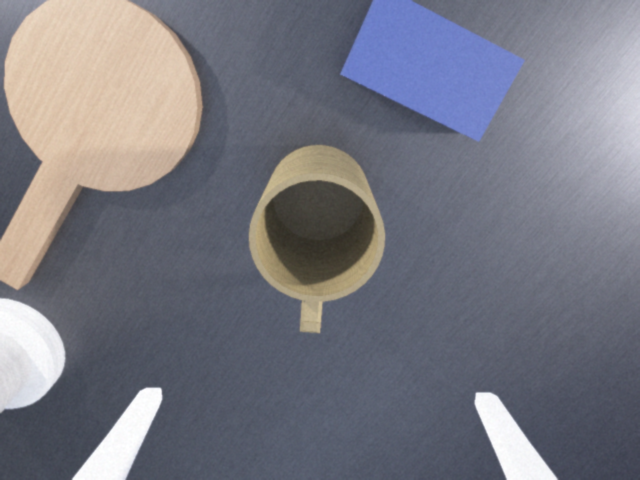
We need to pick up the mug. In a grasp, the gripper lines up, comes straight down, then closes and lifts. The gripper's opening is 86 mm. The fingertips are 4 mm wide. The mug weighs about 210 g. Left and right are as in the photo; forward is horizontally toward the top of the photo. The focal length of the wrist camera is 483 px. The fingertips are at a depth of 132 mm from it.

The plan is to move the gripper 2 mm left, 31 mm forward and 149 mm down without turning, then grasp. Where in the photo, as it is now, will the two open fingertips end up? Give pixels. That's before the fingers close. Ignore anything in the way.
[237, 173] and [395, 175]

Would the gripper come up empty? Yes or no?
Yes

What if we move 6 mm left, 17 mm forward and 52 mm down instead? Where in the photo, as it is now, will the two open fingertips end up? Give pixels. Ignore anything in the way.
[186, 264] and [422, 267]

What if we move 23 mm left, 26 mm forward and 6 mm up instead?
[47, 319] and [399, 323]

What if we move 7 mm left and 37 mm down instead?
[173, 325] and [422, 329]

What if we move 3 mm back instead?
[162, 402] and [474, 407]

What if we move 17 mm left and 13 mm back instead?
[106, 432] and [411, 436]

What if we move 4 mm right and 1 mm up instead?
[173, 396] and [491, 400]

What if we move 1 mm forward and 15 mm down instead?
[176, 359] and [460, 363]

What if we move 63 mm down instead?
[211, 293] and [428, 295]
